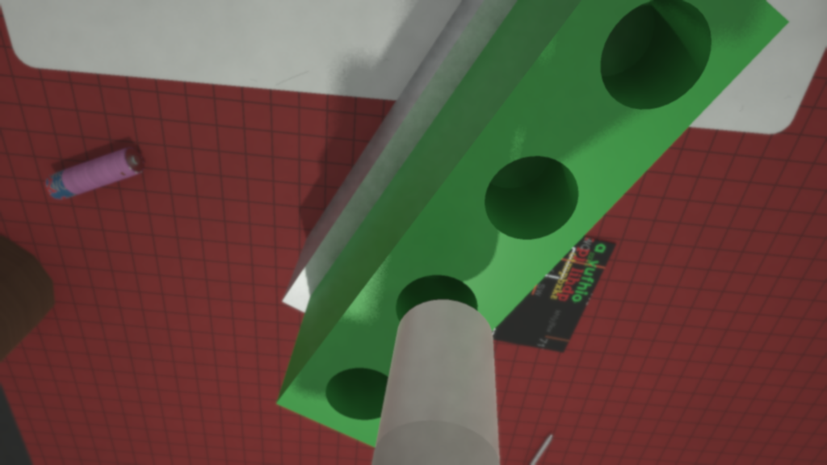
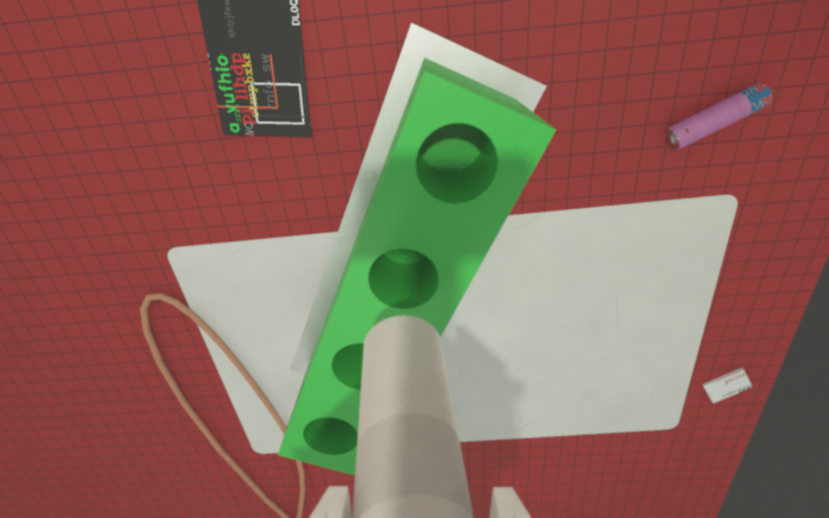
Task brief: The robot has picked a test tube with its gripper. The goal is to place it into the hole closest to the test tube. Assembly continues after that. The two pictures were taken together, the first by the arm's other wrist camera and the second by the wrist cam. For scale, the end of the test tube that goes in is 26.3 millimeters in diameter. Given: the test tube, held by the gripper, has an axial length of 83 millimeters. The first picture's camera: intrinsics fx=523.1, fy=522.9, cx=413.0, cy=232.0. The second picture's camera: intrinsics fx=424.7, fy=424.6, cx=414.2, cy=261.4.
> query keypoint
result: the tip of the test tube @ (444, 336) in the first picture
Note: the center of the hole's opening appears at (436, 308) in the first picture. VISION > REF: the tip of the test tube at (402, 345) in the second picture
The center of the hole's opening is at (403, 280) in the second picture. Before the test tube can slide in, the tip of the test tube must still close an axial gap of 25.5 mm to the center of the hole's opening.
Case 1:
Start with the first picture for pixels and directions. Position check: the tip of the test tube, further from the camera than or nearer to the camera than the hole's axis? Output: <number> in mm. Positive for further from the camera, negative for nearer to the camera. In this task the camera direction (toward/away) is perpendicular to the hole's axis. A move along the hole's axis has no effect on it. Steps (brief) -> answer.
The first picture: tip at (444, 336), hole at (436, 308)
The second picture: tip at (402, 345), hole at (403, 280)
Let g be the gap along the axis, d the offset away from the first picture's camera, and s the offset to the right in the first picture
s ≈ 2.0 mm
In the first picture it looks 7.6 mm out along the axis: 0.62 g + 0.79 d - 0.01 s = 7.6
In the second picture it looks 22.2 mm out along the axis: 0.52 g - 0.81 d + 0.28 s = 22.2
Solving: g = 25.5 mm, d = -10.4 mm
Answer: -10.4
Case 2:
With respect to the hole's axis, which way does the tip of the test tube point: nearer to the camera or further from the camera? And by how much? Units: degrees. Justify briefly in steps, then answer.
If it were straight, the test tube would be seen about 41° from end-on
It's seen about 40° from end-on
Its back end leans 41 - 40 = 1° nearer to the camera, so its tip points further from the camera
Answer: 1 deg further
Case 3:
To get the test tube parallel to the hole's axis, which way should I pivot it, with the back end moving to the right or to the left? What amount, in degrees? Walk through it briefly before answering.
Tip at (444, 336)
30 mm back along its center line: (438, 422)
If it were straight, that would be at (449, 424)
The difference has a component of 10.3 px to the left
At about 4.41 px/mm, that's 10.3 / 4.41 = 2.3 mm
Its back end leans asin(2.3 / 30) = 4° that way, so its tip points to the right
Answer: 4 deg right
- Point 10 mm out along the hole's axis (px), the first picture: (437, 328)
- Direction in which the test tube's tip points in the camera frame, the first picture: [0.10, -0.48, 0.87]
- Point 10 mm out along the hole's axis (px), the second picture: (402, 294)
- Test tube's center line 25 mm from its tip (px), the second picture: (405, 401)
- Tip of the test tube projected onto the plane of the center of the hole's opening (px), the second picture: (405, 302)
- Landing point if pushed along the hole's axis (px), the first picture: (442, 282)
